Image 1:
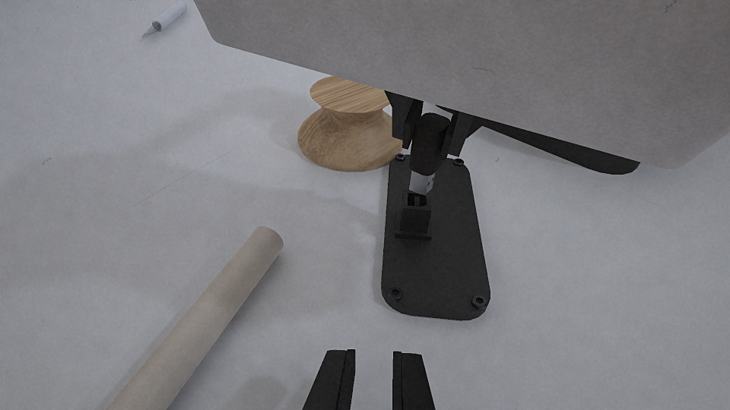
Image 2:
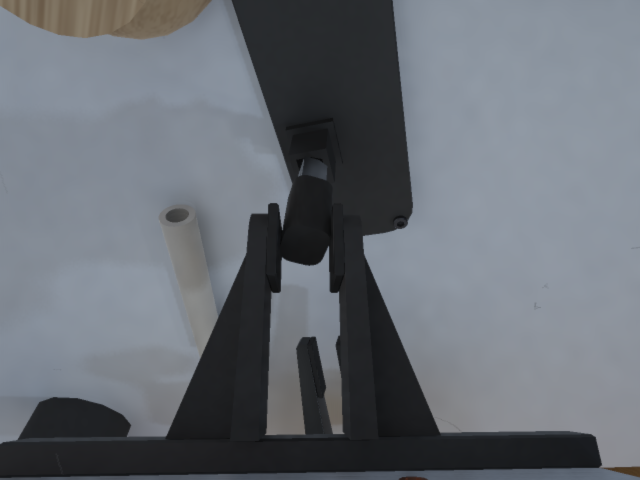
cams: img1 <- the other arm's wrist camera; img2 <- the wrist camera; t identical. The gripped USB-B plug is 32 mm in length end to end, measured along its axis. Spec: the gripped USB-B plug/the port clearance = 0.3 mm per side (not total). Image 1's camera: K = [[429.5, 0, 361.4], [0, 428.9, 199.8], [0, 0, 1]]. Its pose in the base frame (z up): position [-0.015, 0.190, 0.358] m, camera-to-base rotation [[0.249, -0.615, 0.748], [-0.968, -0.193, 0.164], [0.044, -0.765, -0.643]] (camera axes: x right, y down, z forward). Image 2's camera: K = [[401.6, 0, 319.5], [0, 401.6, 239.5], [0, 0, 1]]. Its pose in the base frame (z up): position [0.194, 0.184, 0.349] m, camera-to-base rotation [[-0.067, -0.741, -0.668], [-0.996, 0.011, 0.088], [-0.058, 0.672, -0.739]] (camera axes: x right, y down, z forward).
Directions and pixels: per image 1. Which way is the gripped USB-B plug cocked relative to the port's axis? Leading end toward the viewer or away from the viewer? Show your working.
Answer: Leading end at (421, 188)
30 mm back along its center line: (431, 127)
If it were straight, that would be at (431, 126)
The difference has a component of 1.3 px toward the viewer
At about 1.33 px/mm, that's 1.3 / 1.33 = 1.0 mm
Its tail end leans asin(1.0 / 30) = 2° that way, so its leading end points away from the viewer
So: away
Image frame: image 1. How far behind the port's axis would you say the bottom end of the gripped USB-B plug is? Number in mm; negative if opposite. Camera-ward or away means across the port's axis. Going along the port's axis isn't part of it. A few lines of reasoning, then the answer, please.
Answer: Image 1: leading end at (421, 188), port at (417, 199)
Image 2: leading end at (312, 169), port at (311, 169)
Let g be the gap along the axis, d the offset away from image 1's camera, and s the offset to the right in image 1
s ≈ 0.9 mm
In image 1 it looks 5.0 mm out along the axis: 0.78 g + 0.63 d = 5.0
In image 2 it looks 0.1 mm out along the axis: 0.54 g - 0.82 d - 0.2 s = 0.1
Solving: g = 4.4 mm, d = 2.5 mm
So: +2.5
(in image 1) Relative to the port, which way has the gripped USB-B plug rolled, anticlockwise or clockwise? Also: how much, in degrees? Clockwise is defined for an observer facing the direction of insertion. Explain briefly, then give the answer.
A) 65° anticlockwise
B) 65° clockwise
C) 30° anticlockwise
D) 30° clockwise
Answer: Across its leading end, its midline runs from (413, 185) to (428, 191)
Matched to the port, that would run from (412, 187) to (429, 189)
So it's rolled about 30° clockwise
So: D
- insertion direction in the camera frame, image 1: [-0.04, 0.76, 0.64]
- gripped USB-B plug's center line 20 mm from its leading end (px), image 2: (307, 213)
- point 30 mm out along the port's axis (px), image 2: (303, 232)
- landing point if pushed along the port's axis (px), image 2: (313, 162)
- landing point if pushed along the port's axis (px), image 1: (419, 196)
